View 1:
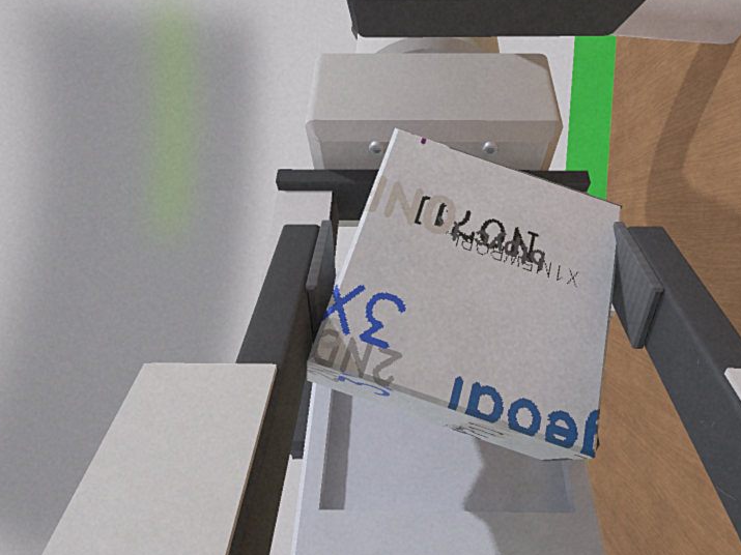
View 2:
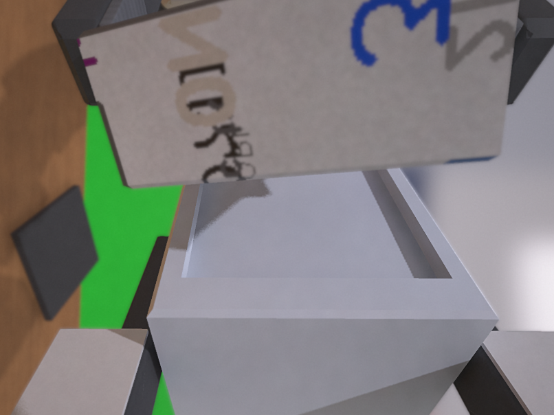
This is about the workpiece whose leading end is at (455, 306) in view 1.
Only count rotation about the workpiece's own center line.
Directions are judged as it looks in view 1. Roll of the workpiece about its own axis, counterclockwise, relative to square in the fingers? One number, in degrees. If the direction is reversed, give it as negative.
-16
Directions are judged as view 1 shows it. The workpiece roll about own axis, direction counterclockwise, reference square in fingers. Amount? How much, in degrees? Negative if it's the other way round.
-16
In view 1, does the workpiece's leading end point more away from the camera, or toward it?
away
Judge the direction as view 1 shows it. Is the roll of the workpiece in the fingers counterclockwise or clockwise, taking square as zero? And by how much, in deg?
16° clockwise
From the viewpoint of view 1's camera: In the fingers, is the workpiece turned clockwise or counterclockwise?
clockwise
